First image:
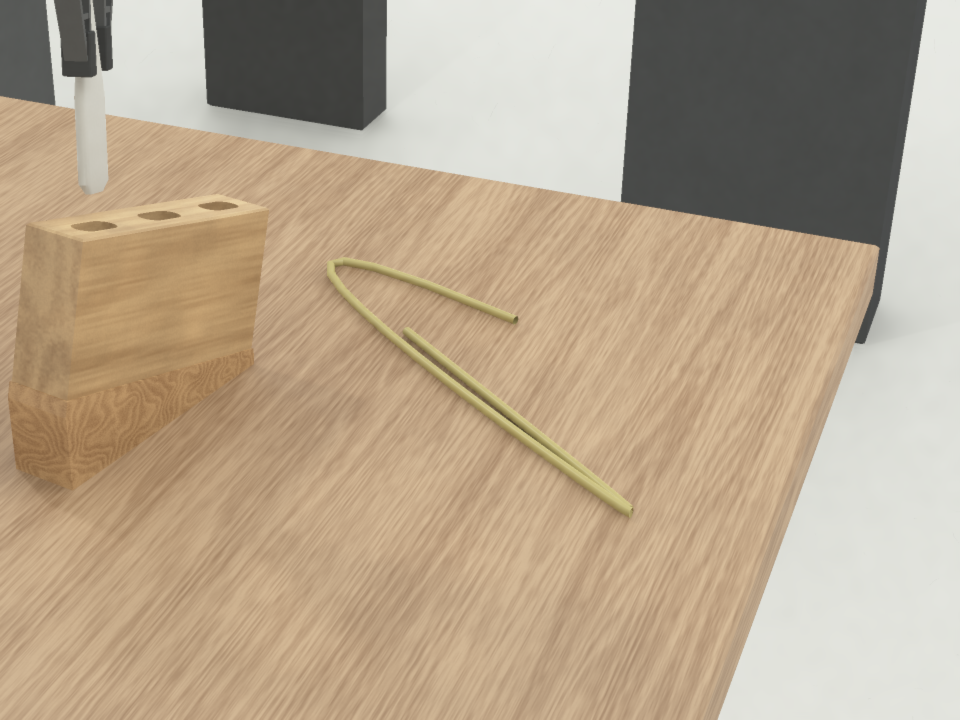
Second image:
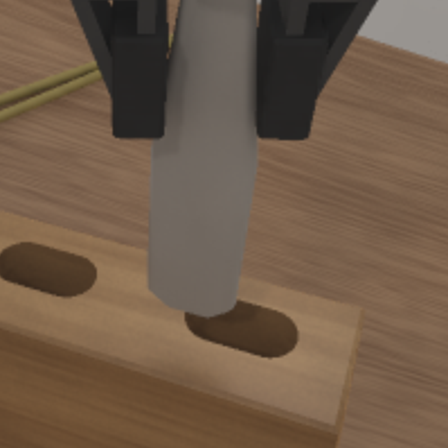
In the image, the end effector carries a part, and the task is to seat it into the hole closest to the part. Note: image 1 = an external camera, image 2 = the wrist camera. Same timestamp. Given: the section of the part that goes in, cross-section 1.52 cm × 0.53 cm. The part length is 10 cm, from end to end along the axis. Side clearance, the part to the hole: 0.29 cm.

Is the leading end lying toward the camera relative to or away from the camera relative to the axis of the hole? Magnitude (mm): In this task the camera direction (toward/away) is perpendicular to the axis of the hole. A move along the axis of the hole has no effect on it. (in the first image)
10.5 mm away
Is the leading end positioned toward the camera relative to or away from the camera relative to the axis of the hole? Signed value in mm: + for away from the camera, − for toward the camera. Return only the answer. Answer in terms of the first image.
10.5
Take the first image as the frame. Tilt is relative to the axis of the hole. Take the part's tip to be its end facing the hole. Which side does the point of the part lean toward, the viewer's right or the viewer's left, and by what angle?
The viewer's right, 8.1°
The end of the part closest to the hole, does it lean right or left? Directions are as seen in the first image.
It leans right.
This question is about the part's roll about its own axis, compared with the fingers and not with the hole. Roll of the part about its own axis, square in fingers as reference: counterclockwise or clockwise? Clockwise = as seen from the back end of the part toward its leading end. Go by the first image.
Clockwise
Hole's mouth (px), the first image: (94, 226)
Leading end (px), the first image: (94, 192)
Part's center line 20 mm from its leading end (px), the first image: (91, 140)
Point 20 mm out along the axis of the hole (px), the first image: (99, 174)
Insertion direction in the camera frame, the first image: [-0.16, 0.95, 0.27]
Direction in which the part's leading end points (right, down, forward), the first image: [-0.02, 0.96, 0.29]
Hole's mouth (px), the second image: (240, 324)
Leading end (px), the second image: (190, 304)
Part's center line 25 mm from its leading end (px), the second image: (198, 209)
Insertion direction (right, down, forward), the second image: [0.01, 0.82, 0.57]
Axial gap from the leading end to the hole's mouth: 10.7 mm
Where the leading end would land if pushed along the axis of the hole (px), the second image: (189, 345)
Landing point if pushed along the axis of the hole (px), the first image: (91, 219)
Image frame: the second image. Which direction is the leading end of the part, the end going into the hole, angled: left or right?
left
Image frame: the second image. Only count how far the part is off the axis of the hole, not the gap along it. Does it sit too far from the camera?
No.
